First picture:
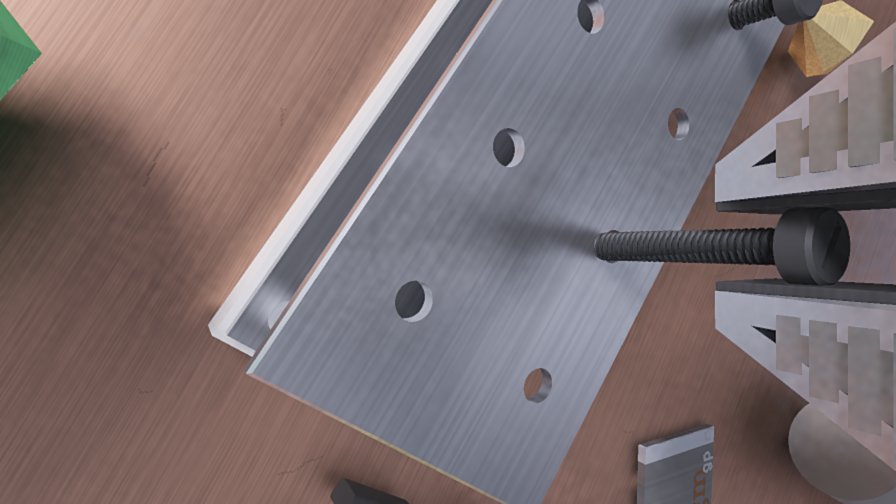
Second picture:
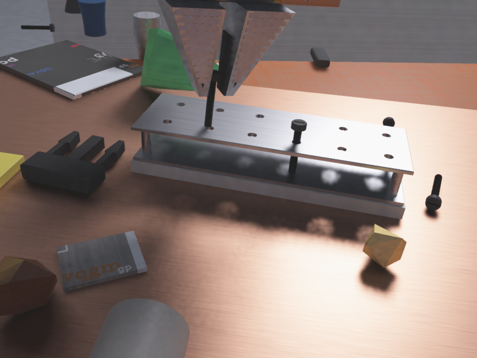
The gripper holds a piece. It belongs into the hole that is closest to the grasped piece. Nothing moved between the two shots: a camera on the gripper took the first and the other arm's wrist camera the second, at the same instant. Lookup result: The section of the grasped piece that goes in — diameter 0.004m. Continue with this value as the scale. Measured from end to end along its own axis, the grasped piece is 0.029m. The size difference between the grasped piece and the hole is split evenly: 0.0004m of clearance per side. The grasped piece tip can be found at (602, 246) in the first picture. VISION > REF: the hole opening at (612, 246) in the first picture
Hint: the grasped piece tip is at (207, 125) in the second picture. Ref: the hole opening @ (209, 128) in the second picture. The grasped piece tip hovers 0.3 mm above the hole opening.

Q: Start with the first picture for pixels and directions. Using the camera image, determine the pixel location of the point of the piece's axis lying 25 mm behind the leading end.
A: (789, 246)
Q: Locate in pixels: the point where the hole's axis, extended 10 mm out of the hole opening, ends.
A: (672, 252)
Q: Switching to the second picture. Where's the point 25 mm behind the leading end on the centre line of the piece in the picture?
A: (212, 79)
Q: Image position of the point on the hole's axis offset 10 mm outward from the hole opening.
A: (209, 110)
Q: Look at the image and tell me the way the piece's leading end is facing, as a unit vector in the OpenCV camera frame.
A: [-0.13, 0.84, 0.53]
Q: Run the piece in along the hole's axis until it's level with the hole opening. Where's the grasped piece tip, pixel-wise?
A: (207, 126)
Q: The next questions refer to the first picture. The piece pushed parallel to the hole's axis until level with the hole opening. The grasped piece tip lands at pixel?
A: (601, 246)
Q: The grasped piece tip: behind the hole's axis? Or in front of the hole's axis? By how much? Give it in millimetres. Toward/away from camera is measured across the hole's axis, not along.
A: in front, 2.2 mm
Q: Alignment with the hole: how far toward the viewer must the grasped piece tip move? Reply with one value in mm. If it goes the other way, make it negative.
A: -2.2
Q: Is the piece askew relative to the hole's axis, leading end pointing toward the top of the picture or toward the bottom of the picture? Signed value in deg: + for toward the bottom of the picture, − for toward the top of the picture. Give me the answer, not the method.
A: +4
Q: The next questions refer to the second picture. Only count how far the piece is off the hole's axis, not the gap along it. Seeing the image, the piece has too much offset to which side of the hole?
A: The left
